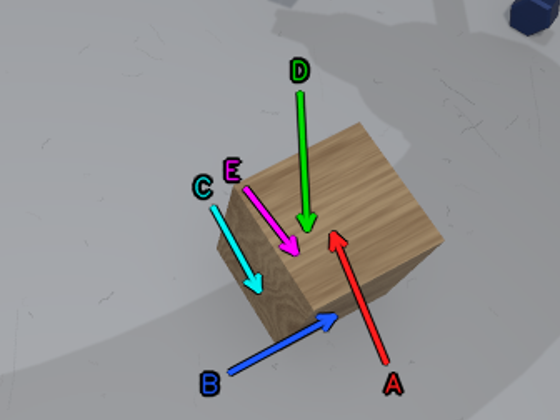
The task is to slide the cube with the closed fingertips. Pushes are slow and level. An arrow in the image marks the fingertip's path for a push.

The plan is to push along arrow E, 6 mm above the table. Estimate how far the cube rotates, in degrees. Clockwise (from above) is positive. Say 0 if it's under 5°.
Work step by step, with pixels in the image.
The push goes from (246, 189) to (295, 252).
In the image, it goes mostly down.
The center of mass is at (316, 245). Projected to the push's height, it's at (303, 265).
The push's line passes through the center of mass.
Pushing down, through the center of mass, slides it with almost no turn.
Answer: 0
